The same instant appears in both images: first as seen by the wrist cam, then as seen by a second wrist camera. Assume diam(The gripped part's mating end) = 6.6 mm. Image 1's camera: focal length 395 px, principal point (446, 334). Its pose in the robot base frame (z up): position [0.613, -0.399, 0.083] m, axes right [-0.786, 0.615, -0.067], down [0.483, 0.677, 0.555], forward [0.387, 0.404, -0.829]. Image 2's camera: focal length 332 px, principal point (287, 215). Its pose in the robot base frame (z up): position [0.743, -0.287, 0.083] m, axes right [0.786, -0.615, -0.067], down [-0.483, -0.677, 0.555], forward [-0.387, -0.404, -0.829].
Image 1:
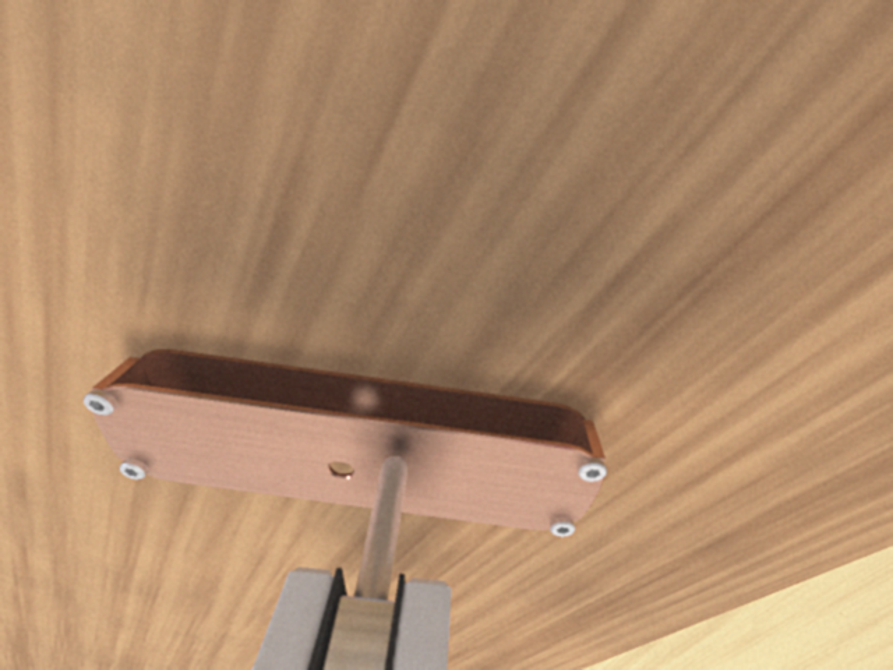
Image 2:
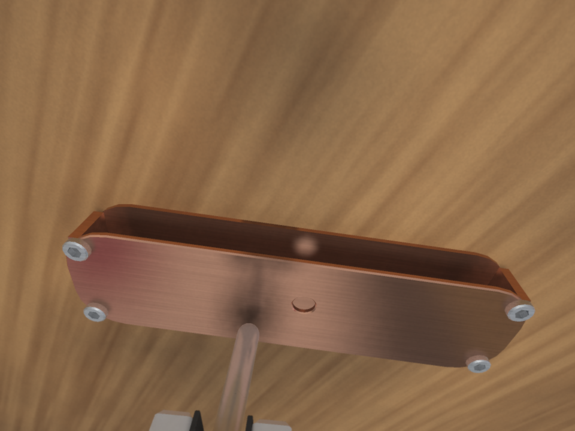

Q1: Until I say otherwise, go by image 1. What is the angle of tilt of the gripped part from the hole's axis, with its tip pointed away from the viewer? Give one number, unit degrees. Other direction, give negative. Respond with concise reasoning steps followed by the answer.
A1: If it were straight, the gripped part would be seen about 52° from end-on
It's seen about 54° from end-on
Its back end leans 54 - 52 = 2° away from the viewer, so its tip points toward the viewer
Answer: -2
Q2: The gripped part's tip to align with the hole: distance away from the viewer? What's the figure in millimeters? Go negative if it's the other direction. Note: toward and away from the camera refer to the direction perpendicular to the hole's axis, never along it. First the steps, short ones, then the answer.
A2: Image 1: tip at (396, 459), hole at (340, 470)
Image 2: tip at (250, 325), hole at (303, 305)
Let g be the gap along the axis, d the offset away from image 1's camera, and s the offset to the right in image 1
s ≈ 13.2 mm
In image 1 it looks -6.1 mm out along the axis: 0.82 g + 0.57 d - 0.04 s = -6.1
In image 2 it looks 6.8 mm out along the axis: 0.75 g - 0.63 d - 0.19 s = 6.8
Solving: g = 1.9 mm, d = -12.5 mm
Answer: 12.5
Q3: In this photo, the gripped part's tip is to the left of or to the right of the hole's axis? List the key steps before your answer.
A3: Tip at (396, 459), hole at (340, 470)
Gap along the axis ≈ 1.9 mm
Pushed straight in, it lands at (397, 453)
Its miss has a component of 50.1 px to the right
Scale that way ≈ 3.79 px/mm
Offset = 50.1 / 3.79 = 13.2 mm
Answer: Right
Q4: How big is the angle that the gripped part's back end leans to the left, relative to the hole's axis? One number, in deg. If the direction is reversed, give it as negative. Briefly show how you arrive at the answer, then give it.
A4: Tip at (396, 459)
30 mm back along its center line: (372, 589)
If it were straight, that would be at (369, 586)
The difference has a component of 3.9 px to the right
At about 5.18 px/mm, that's 3.9 / 5.18 = 0.8 mm
Its back end leans asin(0.8 / 30) = 2° that way, so its tip points to the left
Answer: -2
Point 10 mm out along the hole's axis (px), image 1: (329, 503)
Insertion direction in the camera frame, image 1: [0.07, -0.56, 0.83]
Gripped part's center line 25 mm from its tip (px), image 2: (232, 408)
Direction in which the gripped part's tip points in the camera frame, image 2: [0.08, -0.53, 0.85]
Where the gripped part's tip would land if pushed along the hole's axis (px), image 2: (251, 321)
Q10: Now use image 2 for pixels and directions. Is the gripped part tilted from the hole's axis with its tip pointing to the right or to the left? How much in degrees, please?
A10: Right, 1°
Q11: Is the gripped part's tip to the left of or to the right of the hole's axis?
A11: Left
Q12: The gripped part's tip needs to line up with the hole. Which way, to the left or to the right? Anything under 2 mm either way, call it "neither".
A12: Right
